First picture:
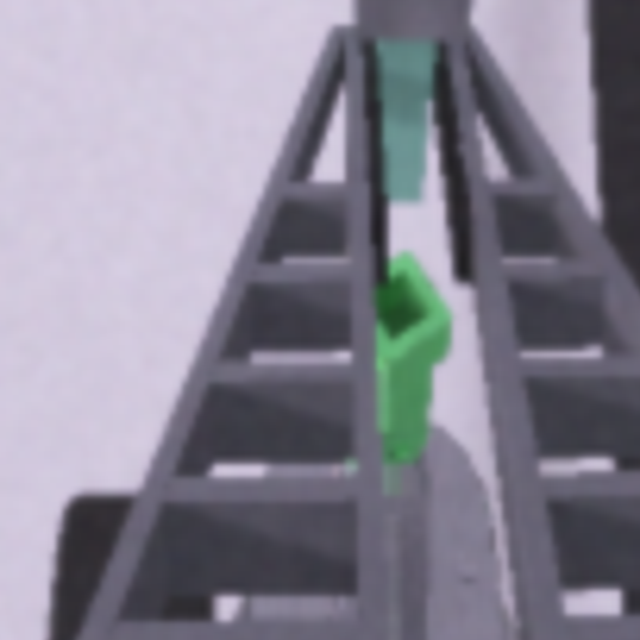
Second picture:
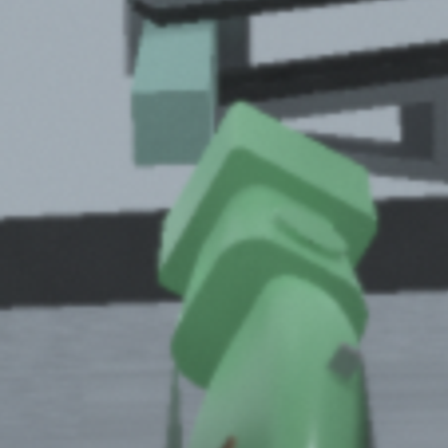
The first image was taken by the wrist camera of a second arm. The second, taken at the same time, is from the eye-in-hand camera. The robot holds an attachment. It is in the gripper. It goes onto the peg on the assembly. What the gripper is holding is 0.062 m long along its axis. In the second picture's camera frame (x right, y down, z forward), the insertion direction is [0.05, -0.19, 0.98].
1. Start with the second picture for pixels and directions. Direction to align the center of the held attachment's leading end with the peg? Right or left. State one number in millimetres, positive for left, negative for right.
8

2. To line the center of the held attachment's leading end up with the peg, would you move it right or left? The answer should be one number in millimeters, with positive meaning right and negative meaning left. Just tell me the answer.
-8

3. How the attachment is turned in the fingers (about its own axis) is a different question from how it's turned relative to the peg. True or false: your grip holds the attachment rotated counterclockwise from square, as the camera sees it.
False

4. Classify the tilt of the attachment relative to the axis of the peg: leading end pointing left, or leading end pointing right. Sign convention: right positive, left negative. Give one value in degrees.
0

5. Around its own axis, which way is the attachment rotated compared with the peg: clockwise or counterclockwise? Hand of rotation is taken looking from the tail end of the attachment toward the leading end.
clockwise
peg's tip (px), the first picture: [397, 180]
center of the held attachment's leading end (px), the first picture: [397, 304]
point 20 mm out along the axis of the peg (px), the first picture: [393, 251]
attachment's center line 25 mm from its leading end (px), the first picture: [393, 380]
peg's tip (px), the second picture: [171, 128]
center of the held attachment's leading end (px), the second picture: [265, 199]
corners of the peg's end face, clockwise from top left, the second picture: [130, 92], [208, 89], [211, 164], [134, 166]
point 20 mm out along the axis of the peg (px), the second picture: [161, 202]
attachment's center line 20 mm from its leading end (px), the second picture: [268, 292]
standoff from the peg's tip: 19 mm
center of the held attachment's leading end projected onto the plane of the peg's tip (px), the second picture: [264, 128]
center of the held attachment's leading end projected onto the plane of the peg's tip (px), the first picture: [402, 237]
